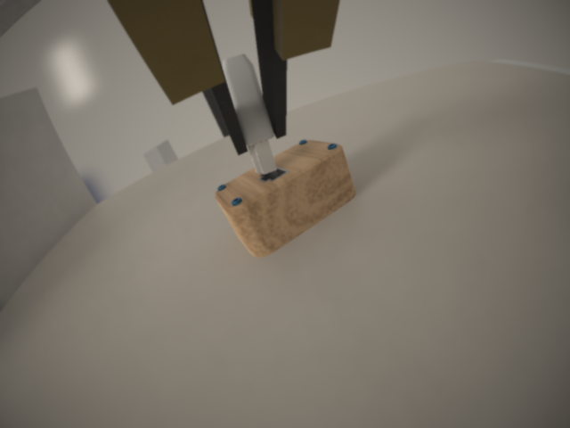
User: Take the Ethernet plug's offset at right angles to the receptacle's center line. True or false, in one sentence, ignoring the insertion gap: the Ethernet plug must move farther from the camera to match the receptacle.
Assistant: False, it must not move farther from the camera.
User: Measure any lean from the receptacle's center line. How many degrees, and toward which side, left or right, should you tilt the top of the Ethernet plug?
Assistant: 7 degrees, left
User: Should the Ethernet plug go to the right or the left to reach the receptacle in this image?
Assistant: The right
